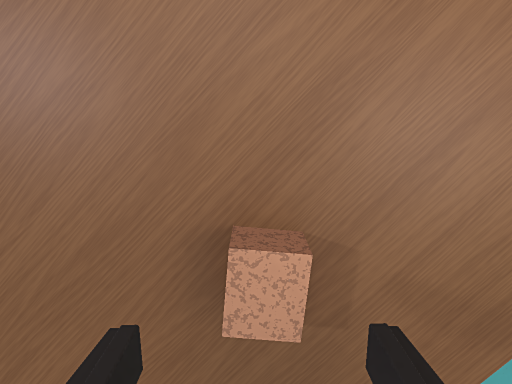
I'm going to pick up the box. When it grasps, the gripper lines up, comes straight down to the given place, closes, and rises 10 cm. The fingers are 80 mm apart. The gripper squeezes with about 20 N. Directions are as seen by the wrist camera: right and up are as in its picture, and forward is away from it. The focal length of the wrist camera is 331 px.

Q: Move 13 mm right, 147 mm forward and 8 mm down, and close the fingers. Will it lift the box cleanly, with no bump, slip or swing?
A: Yes.
